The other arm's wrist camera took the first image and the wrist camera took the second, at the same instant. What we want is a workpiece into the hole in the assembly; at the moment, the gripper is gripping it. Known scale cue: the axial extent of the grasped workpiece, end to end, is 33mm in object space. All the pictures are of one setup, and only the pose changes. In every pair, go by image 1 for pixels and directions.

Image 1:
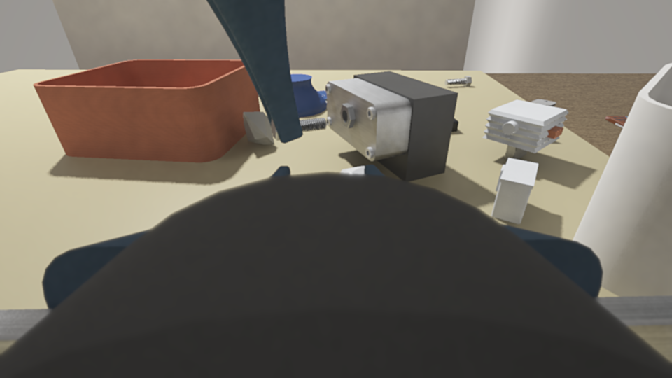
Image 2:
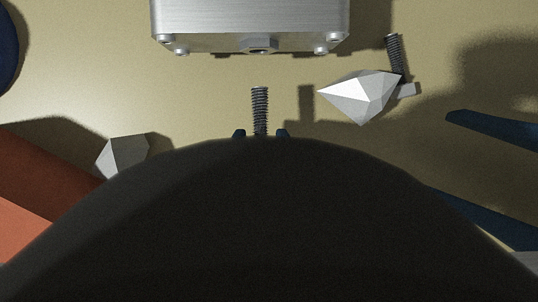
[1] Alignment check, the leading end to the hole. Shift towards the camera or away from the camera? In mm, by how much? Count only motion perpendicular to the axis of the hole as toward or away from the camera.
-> towards, 1.1 mm

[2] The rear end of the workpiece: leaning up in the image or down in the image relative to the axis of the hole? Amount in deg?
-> up, 2°
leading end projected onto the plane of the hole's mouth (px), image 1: (344, 120)
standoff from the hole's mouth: 14.4 mm

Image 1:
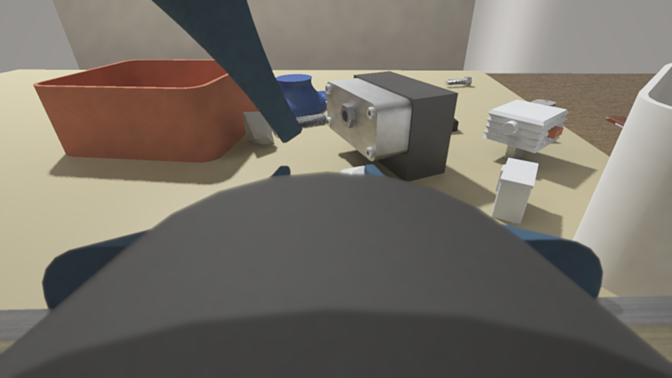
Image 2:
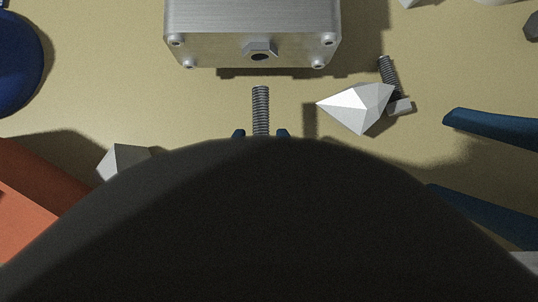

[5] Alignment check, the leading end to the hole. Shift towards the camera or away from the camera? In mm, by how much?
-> 0.0 mm

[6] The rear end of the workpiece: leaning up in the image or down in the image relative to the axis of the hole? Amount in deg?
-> 0°
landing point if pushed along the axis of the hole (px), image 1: (344, 116)
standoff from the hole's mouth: 14.2 mm

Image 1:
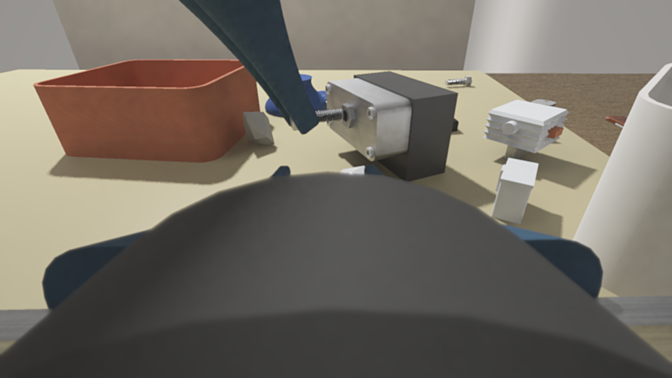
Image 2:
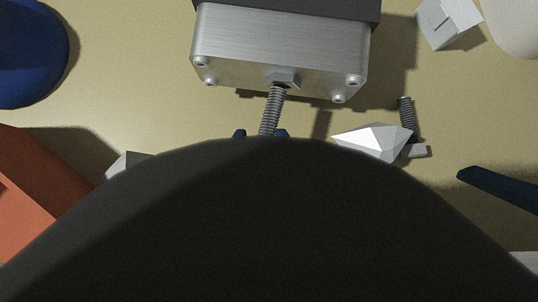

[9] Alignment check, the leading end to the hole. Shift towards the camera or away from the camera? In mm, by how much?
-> towards, 1.0 mm

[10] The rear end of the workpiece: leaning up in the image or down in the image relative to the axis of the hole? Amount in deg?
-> up, 3°
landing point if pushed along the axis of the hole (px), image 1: (344, 114)
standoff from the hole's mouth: 1.6 mm

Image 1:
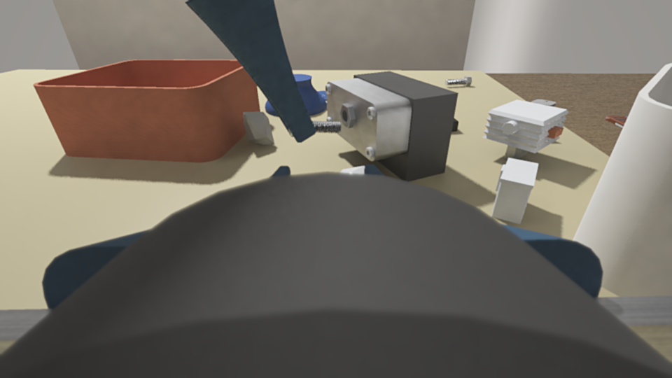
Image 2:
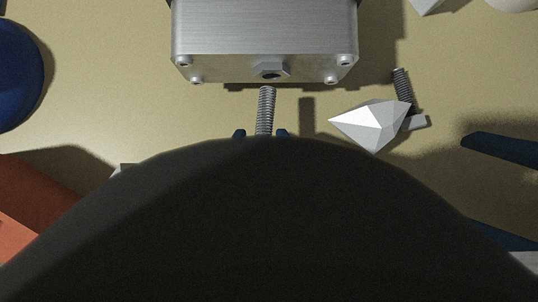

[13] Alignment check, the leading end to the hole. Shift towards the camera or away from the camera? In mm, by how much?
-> towards, 4.0 mm

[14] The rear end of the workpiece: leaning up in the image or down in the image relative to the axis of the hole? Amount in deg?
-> up, 11°
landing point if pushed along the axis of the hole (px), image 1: (344, 126)
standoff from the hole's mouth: 3.3 mm
